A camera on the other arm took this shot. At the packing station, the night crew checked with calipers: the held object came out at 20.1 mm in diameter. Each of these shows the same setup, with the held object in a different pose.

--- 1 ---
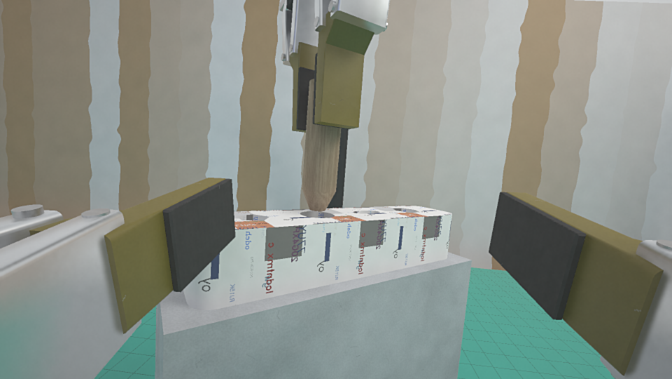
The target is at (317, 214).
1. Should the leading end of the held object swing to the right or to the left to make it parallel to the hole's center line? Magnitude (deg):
0 degrees
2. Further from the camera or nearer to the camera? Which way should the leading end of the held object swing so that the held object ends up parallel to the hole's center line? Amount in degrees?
0 degrees
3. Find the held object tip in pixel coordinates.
(317, 210)
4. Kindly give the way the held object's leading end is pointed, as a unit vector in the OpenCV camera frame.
[-0.08, 0.99, 0.09]

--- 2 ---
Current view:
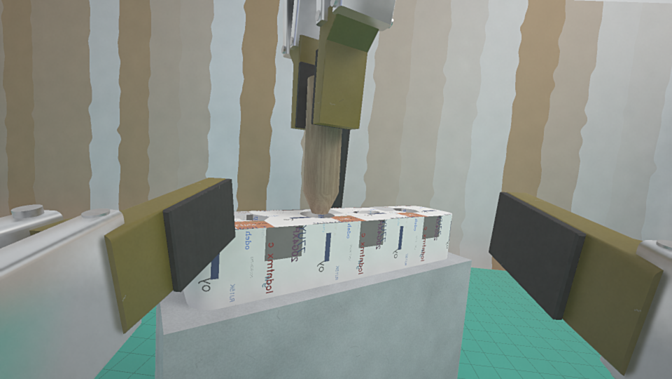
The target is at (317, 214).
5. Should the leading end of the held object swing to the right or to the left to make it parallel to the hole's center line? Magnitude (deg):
Left, 1 degree
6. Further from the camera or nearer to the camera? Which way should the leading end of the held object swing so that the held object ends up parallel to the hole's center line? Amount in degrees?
Further, 1 degree
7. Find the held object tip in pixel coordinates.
(319, 212)
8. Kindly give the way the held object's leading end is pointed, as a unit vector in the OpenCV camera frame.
[-0.05, 1.00, 0.08]

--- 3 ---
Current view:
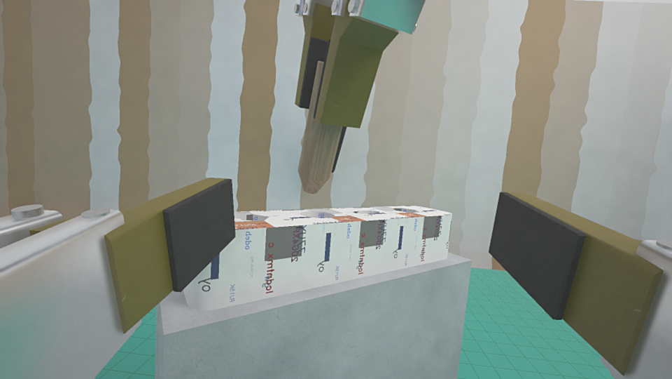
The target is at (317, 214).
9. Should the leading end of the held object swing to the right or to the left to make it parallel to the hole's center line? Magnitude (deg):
Right, 8 degrees
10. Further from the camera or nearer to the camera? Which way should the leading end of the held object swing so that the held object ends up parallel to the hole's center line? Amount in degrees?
Nearer, 20 degrees
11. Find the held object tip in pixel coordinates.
(310, 190)
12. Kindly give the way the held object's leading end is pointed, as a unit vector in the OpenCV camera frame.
[-0.23, 0.88, 0.42]

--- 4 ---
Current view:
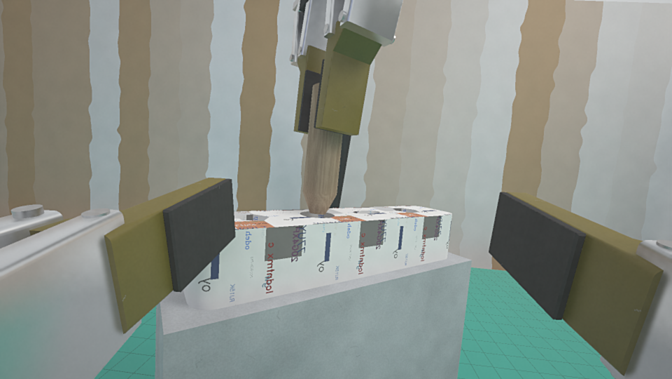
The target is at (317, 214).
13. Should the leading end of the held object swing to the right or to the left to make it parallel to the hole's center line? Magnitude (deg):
Right, 2 degrees
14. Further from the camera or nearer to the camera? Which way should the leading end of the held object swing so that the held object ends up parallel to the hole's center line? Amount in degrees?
Further, 5 degrees
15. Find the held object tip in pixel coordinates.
(317, 213)
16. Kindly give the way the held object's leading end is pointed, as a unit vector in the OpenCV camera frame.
[-0.10, 1.00, 0.00]

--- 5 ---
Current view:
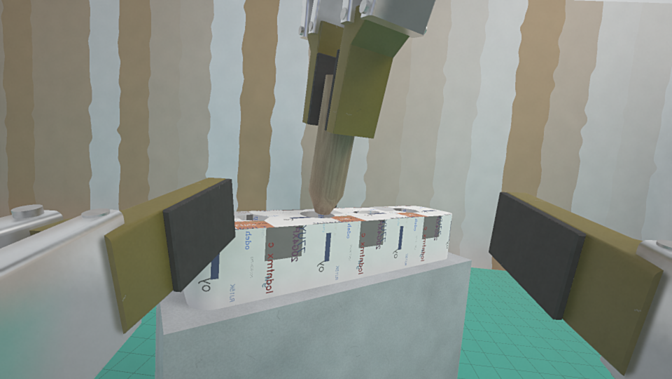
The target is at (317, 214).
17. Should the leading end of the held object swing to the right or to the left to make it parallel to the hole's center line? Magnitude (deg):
Right, 5 degrees
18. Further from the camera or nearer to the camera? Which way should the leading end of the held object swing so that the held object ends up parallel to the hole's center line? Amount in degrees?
Nearer, 11 degrees
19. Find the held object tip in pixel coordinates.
(322, 211)
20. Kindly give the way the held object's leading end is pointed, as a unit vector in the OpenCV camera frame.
[-0.17, 0.94, 0.28]

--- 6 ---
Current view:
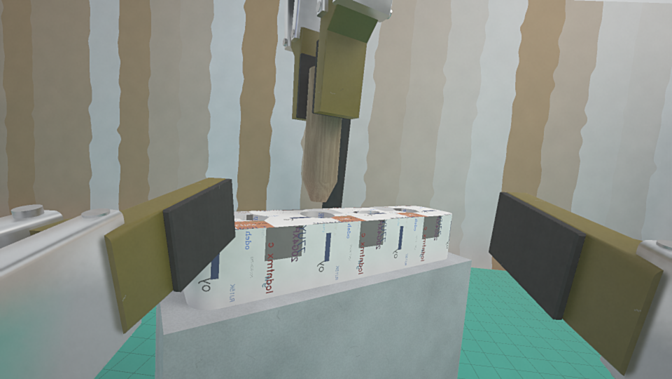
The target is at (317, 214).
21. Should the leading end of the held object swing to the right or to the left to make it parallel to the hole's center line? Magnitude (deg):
0 degrees
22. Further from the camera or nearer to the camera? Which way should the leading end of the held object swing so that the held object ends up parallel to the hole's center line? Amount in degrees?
0 degrees
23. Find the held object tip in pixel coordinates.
(318, 201)
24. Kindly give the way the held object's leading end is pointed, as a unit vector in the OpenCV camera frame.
[-0.08, 0.99, 0.09]
